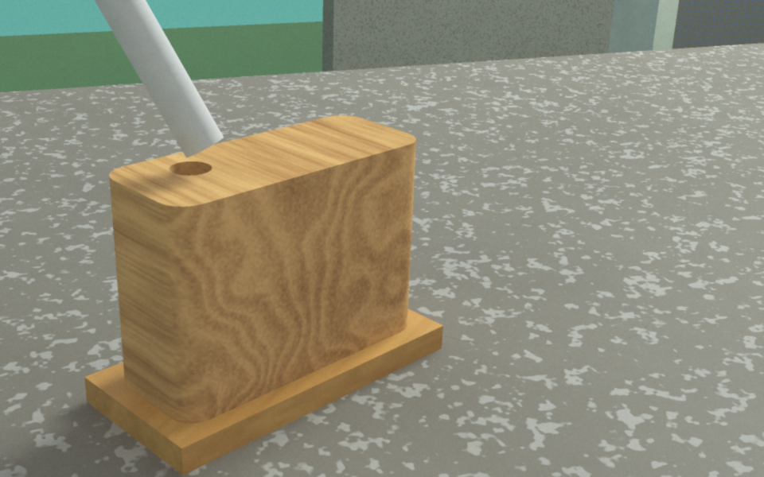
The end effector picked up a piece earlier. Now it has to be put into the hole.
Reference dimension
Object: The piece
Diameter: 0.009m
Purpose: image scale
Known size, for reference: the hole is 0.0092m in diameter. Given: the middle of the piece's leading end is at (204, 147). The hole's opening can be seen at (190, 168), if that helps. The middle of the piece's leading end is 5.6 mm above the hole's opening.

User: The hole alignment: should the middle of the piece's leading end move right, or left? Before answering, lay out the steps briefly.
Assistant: Bottom at (204, 147), hole at (190, 168)
Gap along the axis ≈ 5.6 mm
Pushed straight in, it lands at (205, 172)
Its miss has a component of 14.9 px right
Scale that way ≈ 4.7 px/mm
Offset = 14.9 / 4.7 = 3.2 mm
=> left
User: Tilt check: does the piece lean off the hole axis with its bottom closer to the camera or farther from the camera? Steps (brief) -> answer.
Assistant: If it were straight, the piece would be seen about 72° from end-on
It's seen about 85° from end-on
Its top leans 85 - 72 = 13° farther from the camera, so its bottom points closer to the camera
=> closer
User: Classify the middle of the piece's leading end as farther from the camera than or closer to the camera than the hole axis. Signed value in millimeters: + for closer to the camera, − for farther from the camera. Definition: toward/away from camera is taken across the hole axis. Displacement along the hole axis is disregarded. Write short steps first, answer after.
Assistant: Bottom at (204, 147), hole at (190, 168)
Gap along the axis ≈ 5.6 mm
Pushed straight in, it lands at (205, 172)
Its miss has a component of 4.2 px closer to the camera
Scale that way ≈ 1.56 px/mm
Offset = 4.2 / 1.56 = 2.7 mm
=> 2.7
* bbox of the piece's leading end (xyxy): [186, 136, 223, 157]
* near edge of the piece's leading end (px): (203, 150)
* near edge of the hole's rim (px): (190, 175)
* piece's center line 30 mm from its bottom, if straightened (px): (199, 5)
